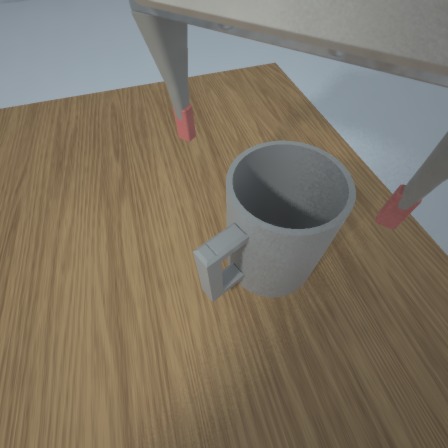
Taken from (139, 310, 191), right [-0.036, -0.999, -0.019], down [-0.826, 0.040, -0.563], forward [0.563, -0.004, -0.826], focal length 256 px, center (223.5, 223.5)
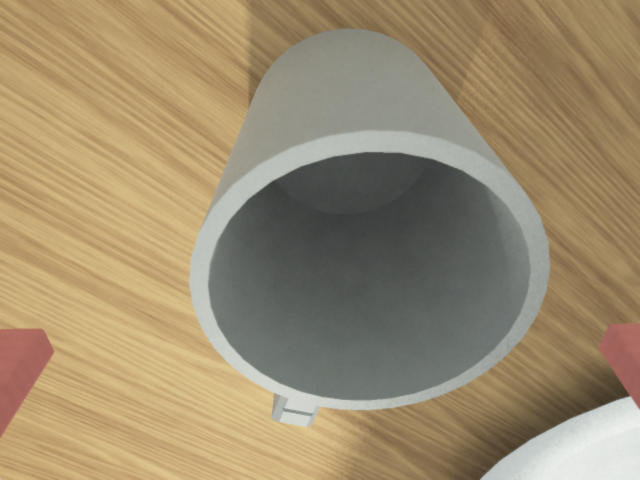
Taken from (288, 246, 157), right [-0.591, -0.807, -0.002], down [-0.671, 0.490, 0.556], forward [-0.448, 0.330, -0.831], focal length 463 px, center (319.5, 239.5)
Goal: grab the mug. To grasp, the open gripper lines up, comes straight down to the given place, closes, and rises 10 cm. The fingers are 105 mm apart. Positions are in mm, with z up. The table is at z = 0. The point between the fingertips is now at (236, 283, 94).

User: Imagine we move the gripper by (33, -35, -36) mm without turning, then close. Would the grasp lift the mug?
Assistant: No.

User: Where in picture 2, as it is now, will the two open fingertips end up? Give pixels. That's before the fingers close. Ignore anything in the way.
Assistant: (102, 39) and (634, 31)
